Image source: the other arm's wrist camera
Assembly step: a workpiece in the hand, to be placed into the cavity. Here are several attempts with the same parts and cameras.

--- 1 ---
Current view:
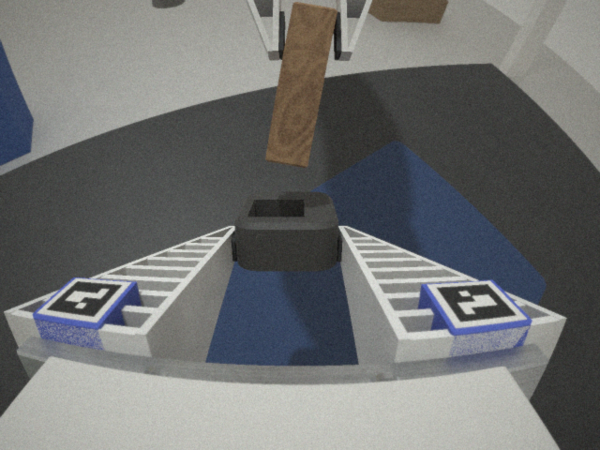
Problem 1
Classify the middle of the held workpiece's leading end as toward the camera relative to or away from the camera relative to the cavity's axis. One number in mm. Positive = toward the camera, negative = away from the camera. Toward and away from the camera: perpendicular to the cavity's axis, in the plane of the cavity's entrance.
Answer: -3
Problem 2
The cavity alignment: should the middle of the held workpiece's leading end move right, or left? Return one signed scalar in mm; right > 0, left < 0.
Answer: -4
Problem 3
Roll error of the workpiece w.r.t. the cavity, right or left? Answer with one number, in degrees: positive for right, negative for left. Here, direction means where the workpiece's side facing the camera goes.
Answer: 0
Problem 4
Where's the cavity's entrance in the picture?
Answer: (277, 207)

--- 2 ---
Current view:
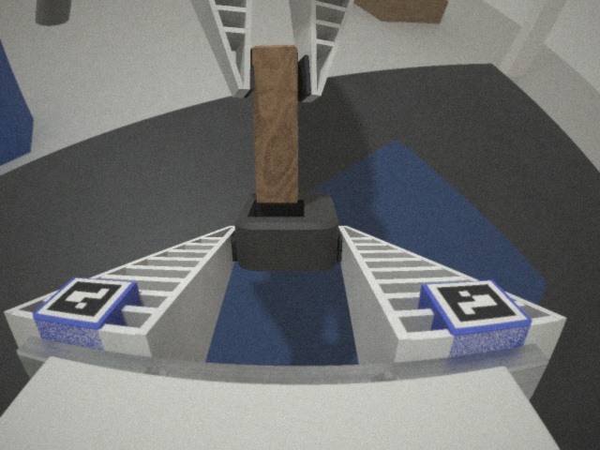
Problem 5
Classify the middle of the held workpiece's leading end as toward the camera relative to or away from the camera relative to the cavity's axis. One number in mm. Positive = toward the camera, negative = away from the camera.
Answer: -5
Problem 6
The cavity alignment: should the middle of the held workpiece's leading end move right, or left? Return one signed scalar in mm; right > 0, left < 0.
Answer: -1
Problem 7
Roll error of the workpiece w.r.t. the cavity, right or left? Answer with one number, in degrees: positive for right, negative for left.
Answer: -1
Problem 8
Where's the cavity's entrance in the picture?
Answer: (277, 207)

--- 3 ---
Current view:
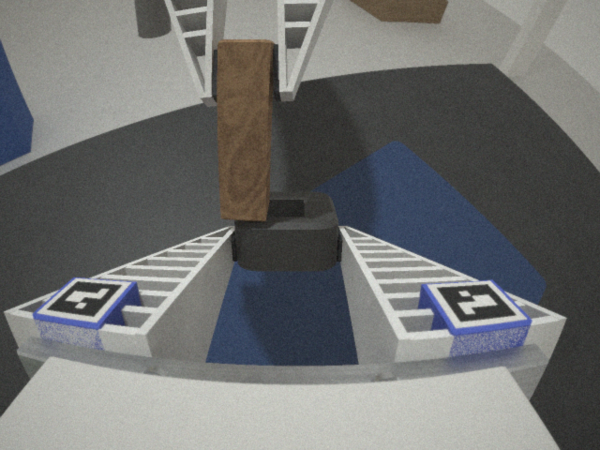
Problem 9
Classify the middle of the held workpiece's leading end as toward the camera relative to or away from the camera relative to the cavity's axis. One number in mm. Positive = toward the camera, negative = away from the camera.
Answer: 9
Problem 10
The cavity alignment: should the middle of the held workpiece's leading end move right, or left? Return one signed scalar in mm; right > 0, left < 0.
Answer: 11
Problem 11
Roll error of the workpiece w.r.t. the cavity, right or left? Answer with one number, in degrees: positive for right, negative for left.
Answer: 0
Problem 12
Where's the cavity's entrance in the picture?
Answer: (277, 207)

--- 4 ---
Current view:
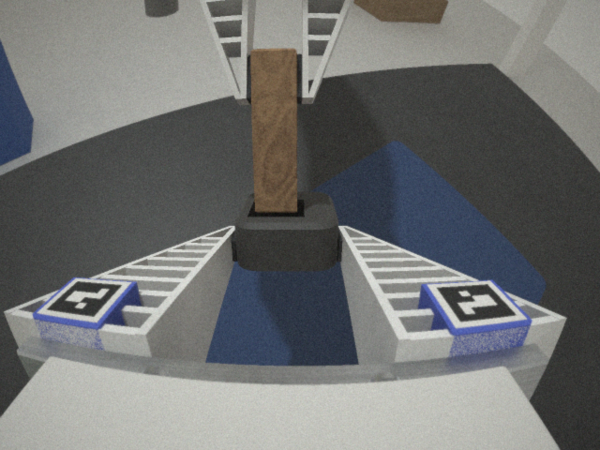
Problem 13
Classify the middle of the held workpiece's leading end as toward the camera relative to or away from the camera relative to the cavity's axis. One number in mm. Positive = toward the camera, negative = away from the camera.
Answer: 0
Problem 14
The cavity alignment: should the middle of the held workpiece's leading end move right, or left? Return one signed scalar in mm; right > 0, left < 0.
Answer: 0
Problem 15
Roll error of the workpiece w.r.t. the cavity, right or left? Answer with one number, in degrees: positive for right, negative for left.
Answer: 0
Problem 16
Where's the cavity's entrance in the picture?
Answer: (277, 207)

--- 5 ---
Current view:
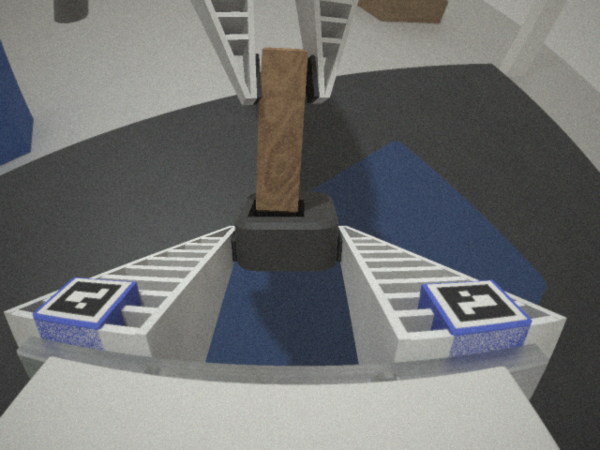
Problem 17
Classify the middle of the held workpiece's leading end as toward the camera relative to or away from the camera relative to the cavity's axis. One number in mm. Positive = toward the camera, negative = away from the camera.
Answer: 0
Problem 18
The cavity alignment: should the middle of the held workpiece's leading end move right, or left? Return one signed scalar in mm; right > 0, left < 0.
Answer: 0
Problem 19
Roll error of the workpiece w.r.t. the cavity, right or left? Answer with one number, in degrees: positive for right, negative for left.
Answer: 2
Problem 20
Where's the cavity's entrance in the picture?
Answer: (277, 207)
